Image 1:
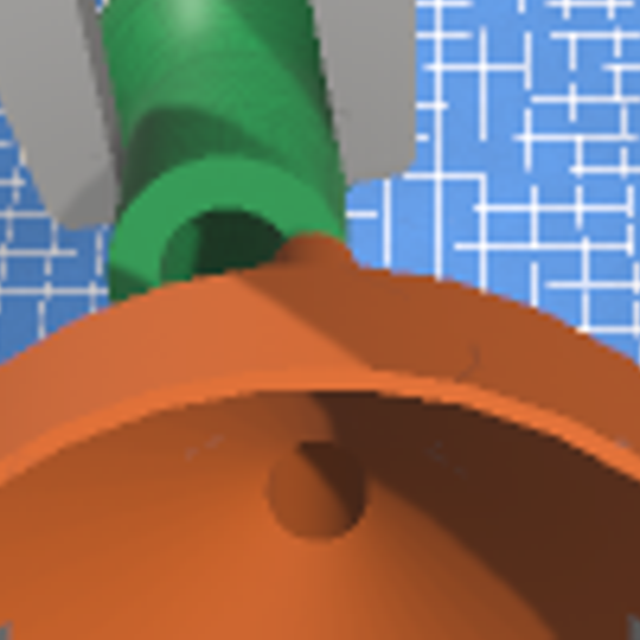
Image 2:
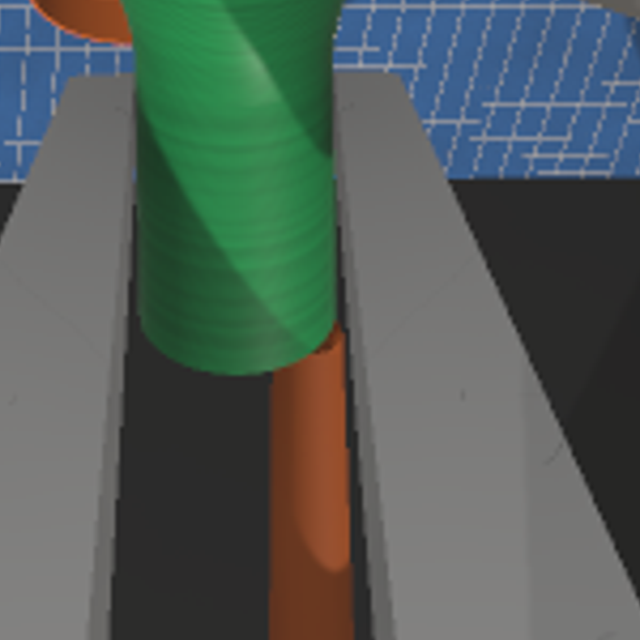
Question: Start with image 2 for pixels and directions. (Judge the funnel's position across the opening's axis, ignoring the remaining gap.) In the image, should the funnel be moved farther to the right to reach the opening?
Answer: No
